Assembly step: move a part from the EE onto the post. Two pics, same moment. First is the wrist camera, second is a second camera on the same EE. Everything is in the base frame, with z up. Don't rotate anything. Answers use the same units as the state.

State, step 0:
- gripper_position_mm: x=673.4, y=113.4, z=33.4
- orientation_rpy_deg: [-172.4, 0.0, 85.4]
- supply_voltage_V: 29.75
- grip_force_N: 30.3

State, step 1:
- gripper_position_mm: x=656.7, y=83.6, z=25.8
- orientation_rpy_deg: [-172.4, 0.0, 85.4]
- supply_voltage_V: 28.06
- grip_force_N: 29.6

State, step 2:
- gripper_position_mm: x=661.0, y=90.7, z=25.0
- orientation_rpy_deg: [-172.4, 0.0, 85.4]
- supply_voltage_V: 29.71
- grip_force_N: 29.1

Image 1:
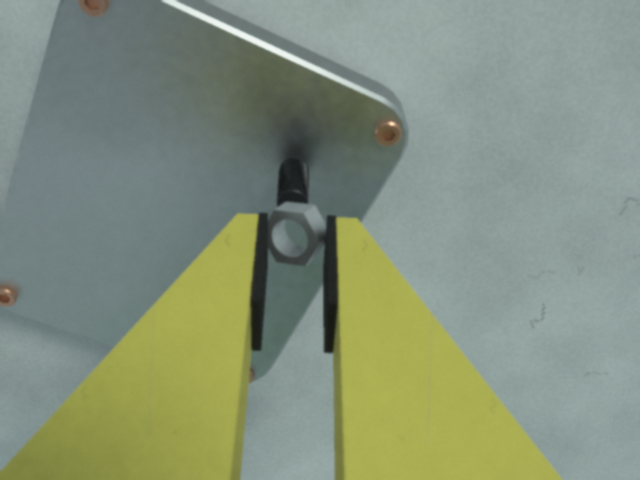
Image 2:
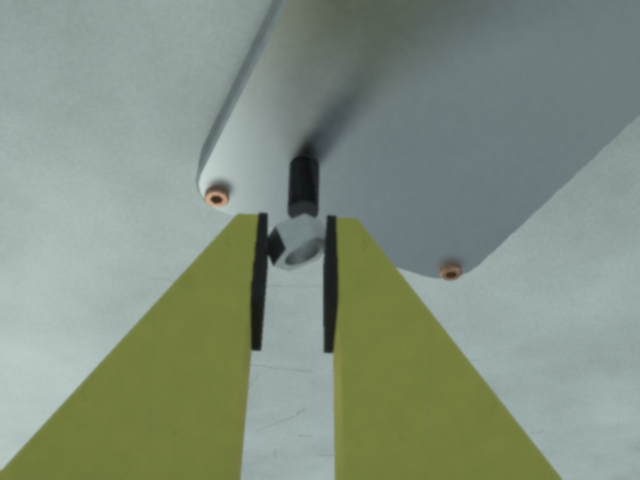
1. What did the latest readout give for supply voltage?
29.71 V
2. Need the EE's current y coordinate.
90.7 mm
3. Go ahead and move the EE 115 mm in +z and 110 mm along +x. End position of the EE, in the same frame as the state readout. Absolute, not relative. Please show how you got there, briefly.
Now at x=661.0, y=90.7, z=25.0
Move by x=110.0, y=0.0, z=115.0
x: 661.0 + 110.0 = 771.0
y: 90.7 + 0.0 = 90.7
z: 25.0 + 115.0 = 140.0
Answer: x=771.0, y=90.7, z=140.0
